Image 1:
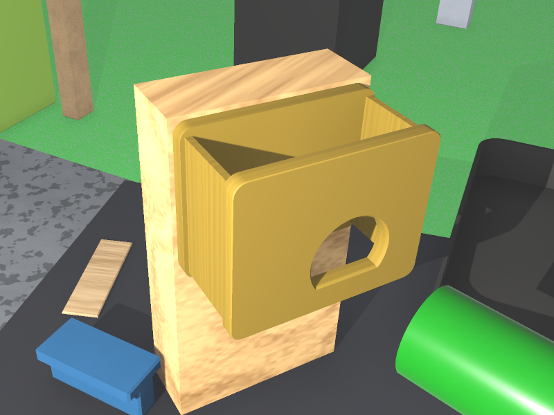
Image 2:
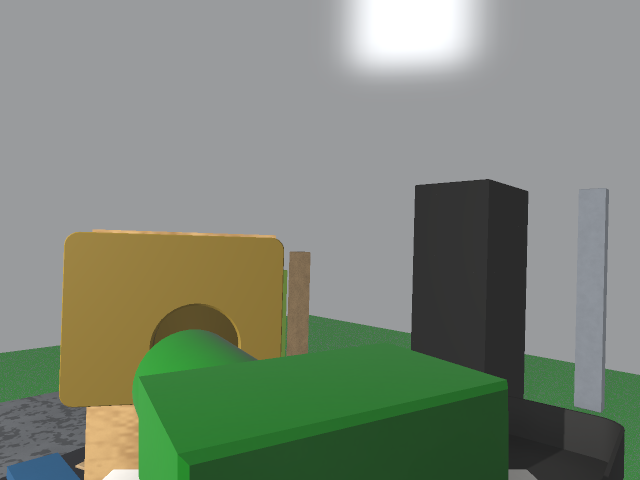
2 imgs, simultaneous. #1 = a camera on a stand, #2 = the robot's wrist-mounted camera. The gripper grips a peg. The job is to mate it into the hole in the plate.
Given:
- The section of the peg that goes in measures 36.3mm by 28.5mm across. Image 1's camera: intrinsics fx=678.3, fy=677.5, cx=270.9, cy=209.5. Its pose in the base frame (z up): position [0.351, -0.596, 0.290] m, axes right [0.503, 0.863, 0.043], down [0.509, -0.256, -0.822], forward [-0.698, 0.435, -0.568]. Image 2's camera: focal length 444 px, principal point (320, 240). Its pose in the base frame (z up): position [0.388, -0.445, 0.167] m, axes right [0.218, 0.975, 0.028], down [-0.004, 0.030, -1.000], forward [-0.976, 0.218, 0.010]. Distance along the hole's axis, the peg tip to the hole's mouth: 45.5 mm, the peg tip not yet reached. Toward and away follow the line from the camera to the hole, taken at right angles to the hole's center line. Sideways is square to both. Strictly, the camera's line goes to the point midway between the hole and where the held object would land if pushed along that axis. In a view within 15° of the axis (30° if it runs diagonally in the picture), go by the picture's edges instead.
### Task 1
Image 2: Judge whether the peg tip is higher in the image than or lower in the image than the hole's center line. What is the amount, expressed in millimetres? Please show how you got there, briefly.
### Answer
Tip at (189, 383), hole at (196, 347)
Gap along the axis ≈ 45.5 mm
Pushed straight in, it lands at (196, 351)
Its miss has a component of 3.3 px toward the bottom of the picture
Scale that way ≈ 2.28 px/mm
Offset = 3.3 / 2.28 = 1.4 mm
So: Lower, 1.4 mm
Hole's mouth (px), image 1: (350, 256)
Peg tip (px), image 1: (425, 330)
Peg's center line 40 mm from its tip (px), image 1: (530, 392)
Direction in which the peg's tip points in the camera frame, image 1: [-0.73, -0.40, 0.55]
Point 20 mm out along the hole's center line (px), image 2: (193, 359)
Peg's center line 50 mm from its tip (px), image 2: (237, 439)
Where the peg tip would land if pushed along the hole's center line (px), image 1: (350, 259)
